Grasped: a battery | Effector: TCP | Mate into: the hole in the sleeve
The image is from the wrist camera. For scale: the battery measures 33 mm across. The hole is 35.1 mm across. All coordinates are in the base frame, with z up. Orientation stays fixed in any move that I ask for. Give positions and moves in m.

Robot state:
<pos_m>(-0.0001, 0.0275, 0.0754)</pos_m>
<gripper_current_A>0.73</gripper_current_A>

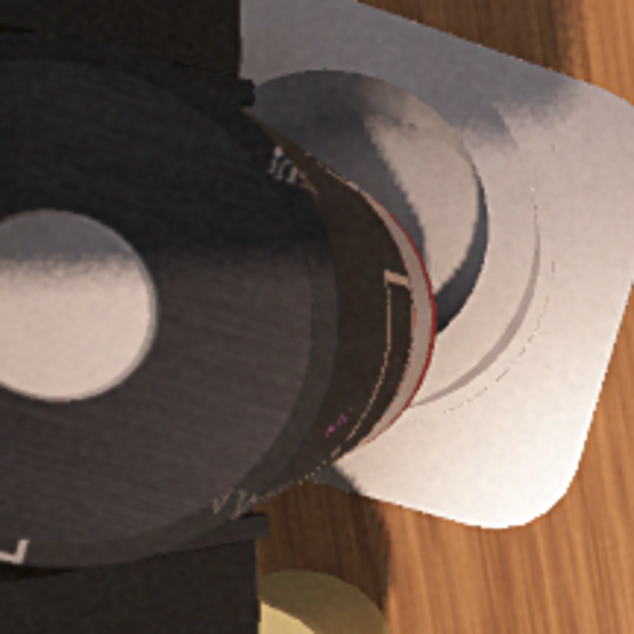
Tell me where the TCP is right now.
(-0.0001, 0.0275, 0.0754)
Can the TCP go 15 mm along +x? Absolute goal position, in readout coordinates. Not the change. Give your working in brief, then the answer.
Now at (-0.0001, 0.0275, 0.0754)
Move by (0.0150, 0.0000, 0.0000)
x: -0.0001 + 0.0150 = 0.0149
y: 0.0275 + 0.0000 = 0.0275
z: 0.0754 + 0.0000 = 0.0754
So: (0.0149, 0.0275, 0.0754)
